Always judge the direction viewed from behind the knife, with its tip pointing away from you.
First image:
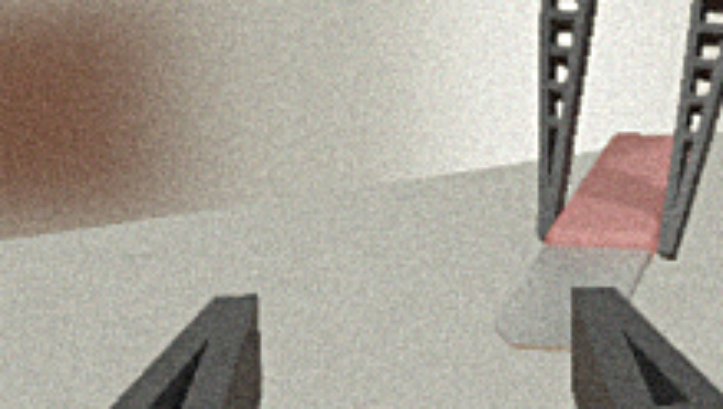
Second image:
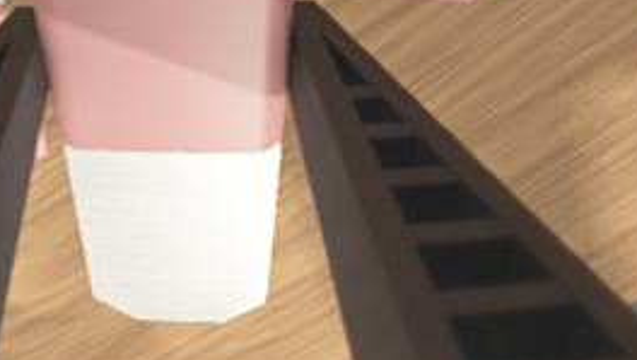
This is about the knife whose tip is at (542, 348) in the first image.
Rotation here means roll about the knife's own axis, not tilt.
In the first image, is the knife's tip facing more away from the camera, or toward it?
Toward
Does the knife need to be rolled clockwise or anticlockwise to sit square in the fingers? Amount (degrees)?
4° anticlockwise
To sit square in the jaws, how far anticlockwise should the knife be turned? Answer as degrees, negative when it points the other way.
4
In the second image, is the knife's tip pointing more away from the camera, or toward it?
Away
